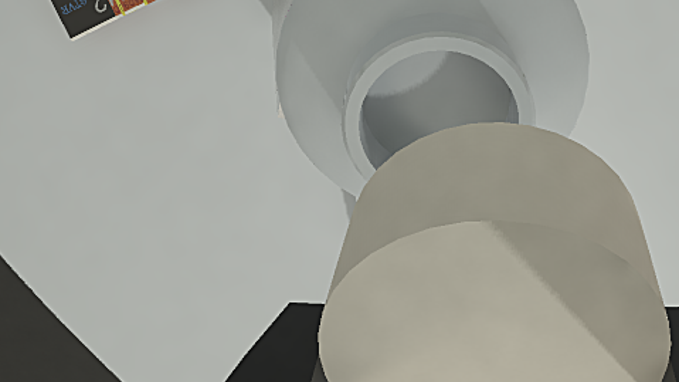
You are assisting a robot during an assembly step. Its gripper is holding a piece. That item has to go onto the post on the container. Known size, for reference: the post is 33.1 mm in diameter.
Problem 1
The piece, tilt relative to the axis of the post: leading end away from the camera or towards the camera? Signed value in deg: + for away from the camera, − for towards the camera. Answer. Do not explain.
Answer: -1
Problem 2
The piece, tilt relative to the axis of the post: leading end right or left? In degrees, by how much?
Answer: right, 7°
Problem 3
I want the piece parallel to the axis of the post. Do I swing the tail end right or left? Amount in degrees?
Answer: right, 7°
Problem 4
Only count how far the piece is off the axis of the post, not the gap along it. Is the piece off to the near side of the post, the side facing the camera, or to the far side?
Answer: far
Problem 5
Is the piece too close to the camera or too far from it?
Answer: Too far
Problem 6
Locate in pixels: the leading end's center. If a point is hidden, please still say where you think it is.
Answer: (495, 252)
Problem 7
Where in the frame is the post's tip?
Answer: (439, 127)
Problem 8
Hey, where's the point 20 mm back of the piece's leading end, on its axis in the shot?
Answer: (494, 360)
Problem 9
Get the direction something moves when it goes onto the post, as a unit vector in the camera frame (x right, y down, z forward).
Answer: [-0.12, -0.42, 0.90]
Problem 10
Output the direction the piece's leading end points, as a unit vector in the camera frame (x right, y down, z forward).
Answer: [0.00, -0.46, 0.89]
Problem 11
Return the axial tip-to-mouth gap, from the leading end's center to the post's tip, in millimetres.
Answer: 31.1 mm
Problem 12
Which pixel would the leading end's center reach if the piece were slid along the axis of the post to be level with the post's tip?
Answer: (473, 147)
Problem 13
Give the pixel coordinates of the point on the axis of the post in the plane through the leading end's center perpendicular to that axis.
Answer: (451, 229)
